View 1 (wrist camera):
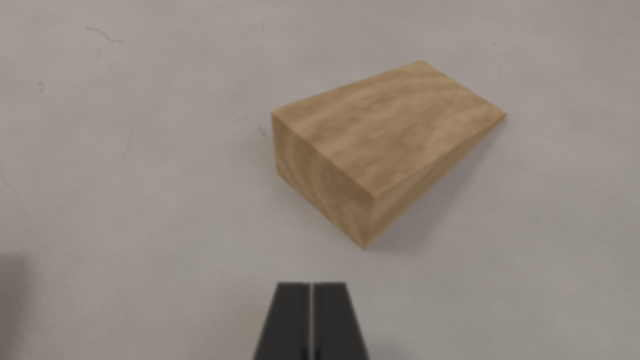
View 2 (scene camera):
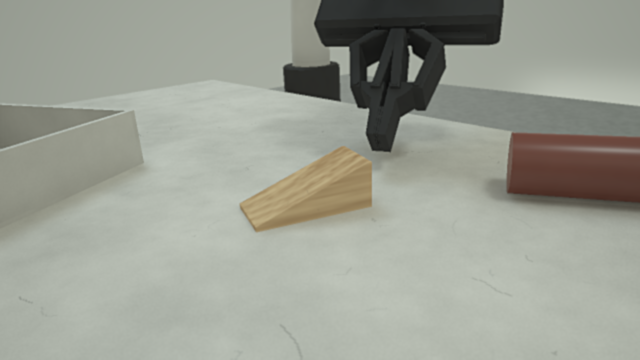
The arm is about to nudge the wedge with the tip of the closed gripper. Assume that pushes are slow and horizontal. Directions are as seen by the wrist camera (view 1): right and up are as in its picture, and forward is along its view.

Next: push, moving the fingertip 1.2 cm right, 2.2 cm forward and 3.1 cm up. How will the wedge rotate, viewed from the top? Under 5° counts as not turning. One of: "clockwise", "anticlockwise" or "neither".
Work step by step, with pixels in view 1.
The push goes from (311, 335) to (362, 181).
In view 1, it goes mostly up.
The center of mass is at (380, 142). Projected to the push's height, it's at (385, 114).
The push's line passes through the center of mass.
Pushing up, through the center of mass, slides it with almost no turn.
Answer: neither
